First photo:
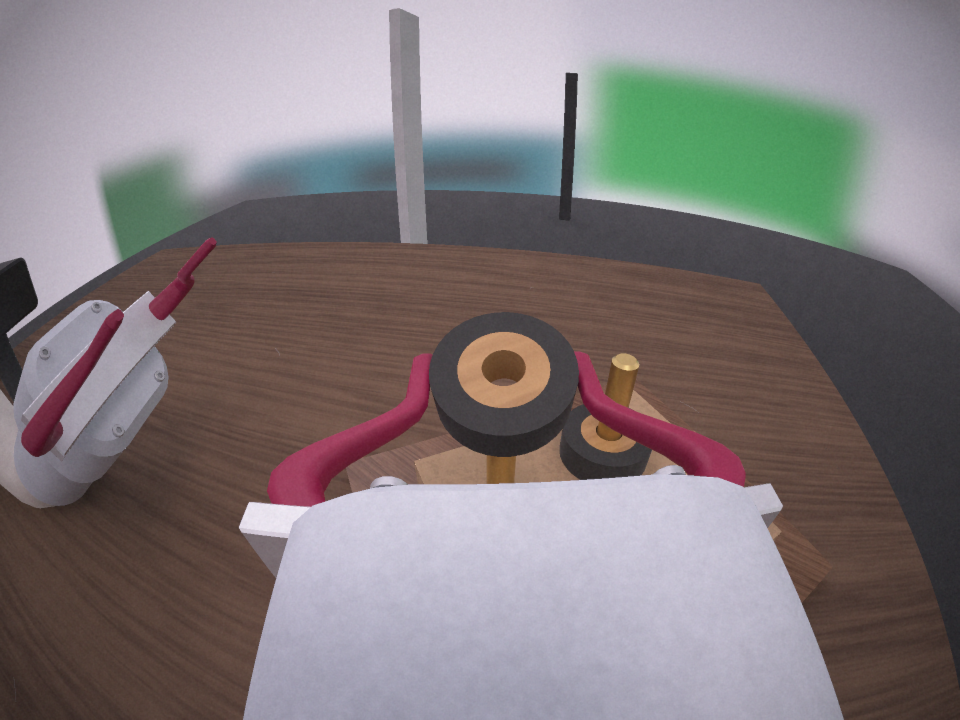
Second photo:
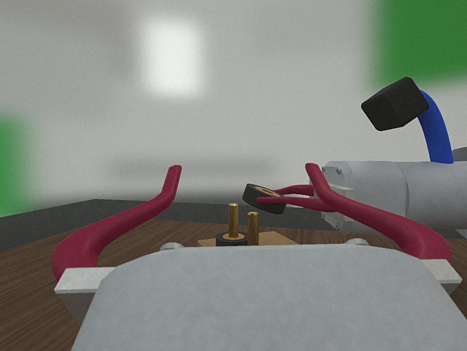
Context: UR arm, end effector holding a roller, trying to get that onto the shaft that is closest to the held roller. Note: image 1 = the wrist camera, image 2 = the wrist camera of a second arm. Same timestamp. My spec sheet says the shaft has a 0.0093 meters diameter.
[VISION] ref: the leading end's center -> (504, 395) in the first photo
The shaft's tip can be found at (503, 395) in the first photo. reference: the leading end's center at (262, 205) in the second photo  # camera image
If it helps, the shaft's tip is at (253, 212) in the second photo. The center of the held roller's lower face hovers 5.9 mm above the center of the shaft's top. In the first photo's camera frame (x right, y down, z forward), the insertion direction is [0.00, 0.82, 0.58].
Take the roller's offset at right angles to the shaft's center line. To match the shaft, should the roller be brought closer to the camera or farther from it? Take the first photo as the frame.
Farther
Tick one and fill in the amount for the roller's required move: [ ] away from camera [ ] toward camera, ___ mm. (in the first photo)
Away from camera, 7 mm
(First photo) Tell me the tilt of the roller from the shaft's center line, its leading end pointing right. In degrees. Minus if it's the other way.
1.4
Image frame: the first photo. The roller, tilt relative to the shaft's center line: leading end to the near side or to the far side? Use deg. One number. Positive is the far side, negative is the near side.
19.9
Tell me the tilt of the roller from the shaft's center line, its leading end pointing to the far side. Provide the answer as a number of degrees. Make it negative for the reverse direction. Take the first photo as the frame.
19.9
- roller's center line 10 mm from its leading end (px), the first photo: (503, 373)
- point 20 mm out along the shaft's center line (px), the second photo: (253, 188)
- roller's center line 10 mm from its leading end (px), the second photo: (266, 194)
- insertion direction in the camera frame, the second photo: [0.01, 1.00, 0.07]
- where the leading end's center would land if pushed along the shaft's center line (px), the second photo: (262, 212)
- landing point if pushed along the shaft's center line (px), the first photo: (503, 412)
